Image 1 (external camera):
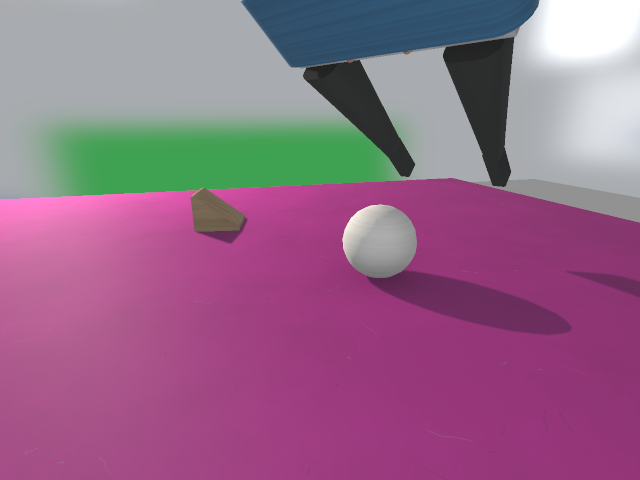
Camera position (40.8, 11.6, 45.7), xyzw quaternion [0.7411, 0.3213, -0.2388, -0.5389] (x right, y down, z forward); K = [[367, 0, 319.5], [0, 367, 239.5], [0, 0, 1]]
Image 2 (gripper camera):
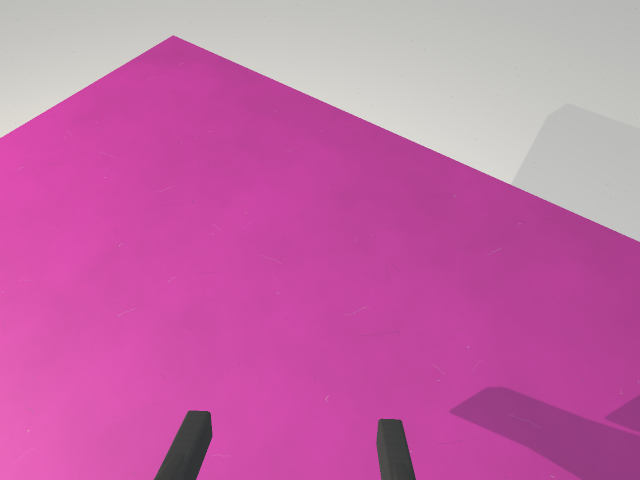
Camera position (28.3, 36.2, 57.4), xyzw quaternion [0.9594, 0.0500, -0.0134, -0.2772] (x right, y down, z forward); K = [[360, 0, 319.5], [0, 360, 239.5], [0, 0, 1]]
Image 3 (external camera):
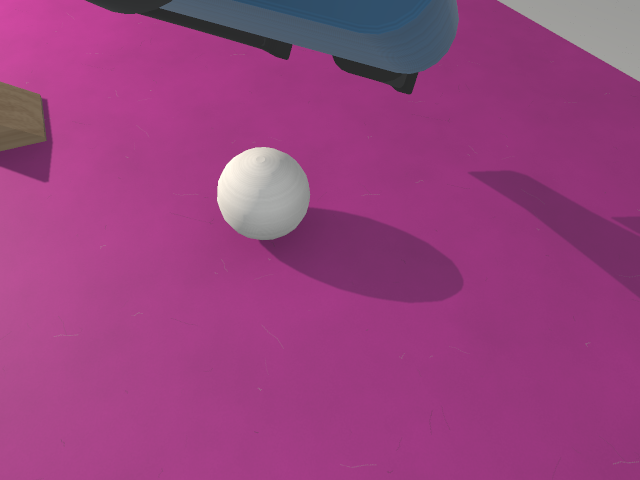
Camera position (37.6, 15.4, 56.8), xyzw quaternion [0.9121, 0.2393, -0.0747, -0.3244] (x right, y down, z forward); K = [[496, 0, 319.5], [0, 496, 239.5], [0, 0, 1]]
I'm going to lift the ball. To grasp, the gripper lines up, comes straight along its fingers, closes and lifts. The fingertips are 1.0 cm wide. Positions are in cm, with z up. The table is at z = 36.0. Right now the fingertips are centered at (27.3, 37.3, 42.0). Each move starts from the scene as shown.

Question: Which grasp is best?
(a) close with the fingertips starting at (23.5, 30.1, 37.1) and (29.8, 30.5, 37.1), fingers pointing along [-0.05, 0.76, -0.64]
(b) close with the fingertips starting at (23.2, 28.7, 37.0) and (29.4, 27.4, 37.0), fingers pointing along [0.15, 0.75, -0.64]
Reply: (a)
